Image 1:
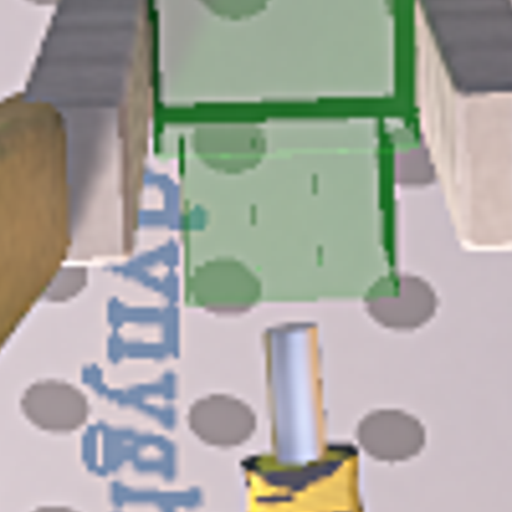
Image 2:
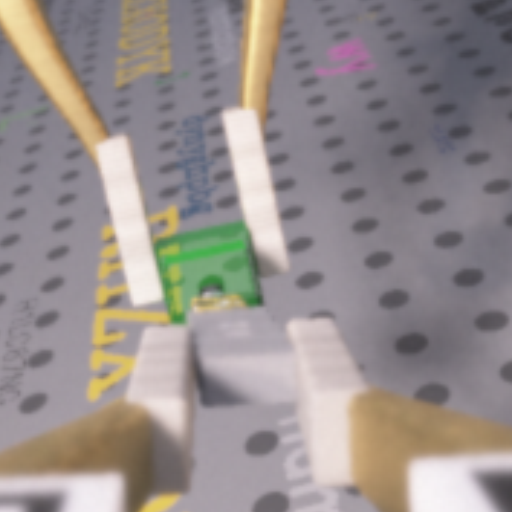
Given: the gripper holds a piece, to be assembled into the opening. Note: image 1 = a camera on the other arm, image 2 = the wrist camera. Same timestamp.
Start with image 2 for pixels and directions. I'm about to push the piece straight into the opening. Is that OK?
No. Swing the piece's tail end 2.1° left, pivoting on its tip. Roll it 8.8° counterclockwise, as seen from its tail end. Then slide it straight in.

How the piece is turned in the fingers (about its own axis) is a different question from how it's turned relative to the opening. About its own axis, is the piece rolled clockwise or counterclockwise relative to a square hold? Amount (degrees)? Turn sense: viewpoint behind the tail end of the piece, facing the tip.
Hard to tell from this view: somewhere between 15.0° clockwise and 16.0° counterclockwise. I'd look again from closer, or from another side.

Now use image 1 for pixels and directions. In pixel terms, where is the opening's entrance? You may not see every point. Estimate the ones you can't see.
[288, 271]

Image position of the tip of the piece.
[290, 327]

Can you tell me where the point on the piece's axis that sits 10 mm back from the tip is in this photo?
[301, 475]

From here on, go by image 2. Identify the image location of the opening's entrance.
[212, 291]

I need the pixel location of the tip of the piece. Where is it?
[213, 296]

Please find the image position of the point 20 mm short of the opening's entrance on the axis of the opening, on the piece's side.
[217, 318]

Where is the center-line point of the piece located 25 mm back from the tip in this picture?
[226, 326]

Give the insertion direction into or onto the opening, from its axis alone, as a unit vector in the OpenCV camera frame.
[-0.04, -0.09, 1.00]

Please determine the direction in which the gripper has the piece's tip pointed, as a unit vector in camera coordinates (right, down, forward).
[-0.08, -0.05, 1.00]

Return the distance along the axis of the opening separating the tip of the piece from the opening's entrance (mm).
4

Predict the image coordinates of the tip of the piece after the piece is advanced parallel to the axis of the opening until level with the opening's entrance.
[212, 291]

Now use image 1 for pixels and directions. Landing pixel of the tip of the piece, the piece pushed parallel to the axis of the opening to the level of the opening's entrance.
[288, 271]
